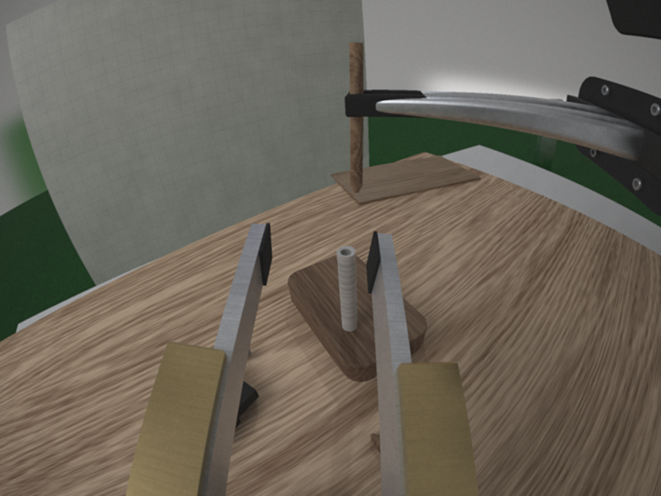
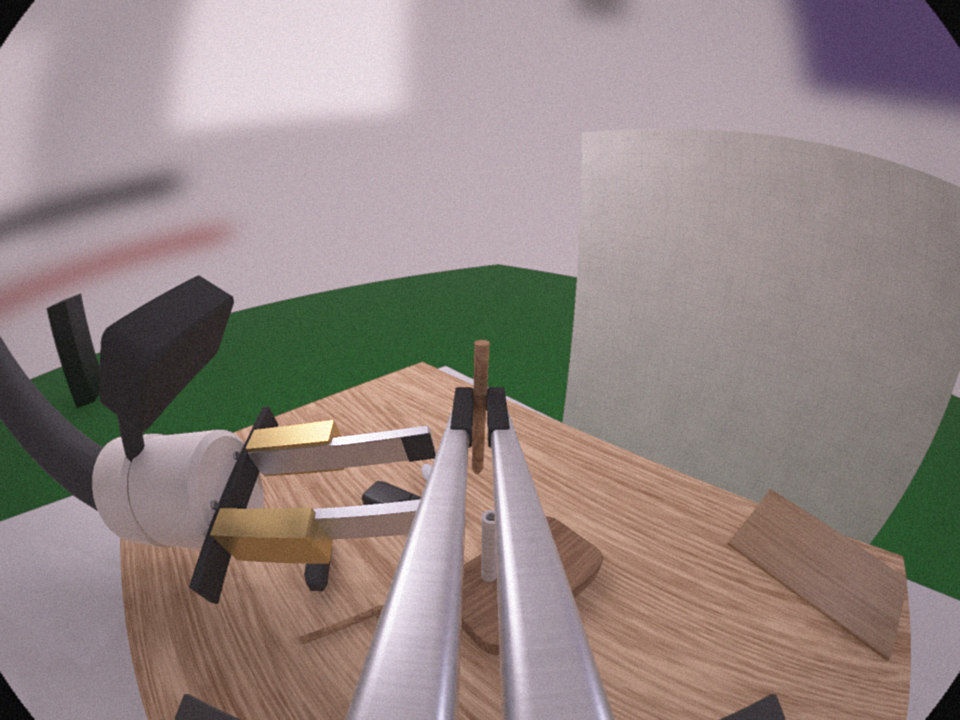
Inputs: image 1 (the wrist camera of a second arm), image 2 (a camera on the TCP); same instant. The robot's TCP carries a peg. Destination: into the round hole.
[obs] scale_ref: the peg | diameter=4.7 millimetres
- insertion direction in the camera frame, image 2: [0.00, 0.92, 0.39]
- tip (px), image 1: (356, 191)
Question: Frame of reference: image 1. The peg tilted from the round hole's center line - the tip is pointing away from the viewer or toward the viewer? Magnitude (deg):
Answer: toward, 1.4°
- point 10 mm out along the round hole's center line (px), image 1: (345, 233)
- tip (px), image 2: (477, 472)
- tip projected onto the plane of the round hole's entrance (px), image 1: (358, 260)
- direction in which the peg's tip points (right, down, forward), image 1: [0.03, 0.82, 0.56]
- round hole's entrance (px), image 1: (346, 251)
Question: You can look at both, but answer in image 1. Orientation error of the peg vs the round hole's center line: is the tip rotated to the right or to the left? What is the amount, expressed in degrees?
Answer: left, 2.6°
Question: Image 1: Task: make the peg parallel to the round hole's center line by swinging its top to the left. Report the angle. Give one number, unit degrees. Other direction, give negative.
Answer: 2.6
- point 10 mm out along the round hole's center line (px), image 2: (491, 502)
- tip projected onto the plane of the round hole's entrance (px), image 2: (477, 526)
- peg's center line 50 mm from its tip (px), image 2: (481, 358)
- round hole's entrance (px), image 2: (491, 516)
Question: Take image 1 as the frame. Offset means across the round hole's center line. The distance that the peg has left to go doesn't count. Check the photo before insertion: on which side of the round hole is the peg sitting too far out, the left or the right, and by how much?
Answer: The right, 5 mm
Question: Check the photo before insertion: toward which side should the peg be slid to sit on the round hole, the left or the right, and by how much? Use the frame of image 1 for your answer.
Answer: The left, 5 mm
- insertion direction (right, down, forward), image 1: [0.07, 0.81, 0.58]
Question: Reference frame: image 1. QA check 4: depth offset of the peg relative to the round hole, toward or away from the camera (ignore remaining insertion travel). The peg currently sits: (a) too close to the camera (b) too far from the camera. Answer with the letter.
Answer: a
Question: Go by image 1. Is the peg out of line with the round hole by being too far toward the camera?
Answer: Yes
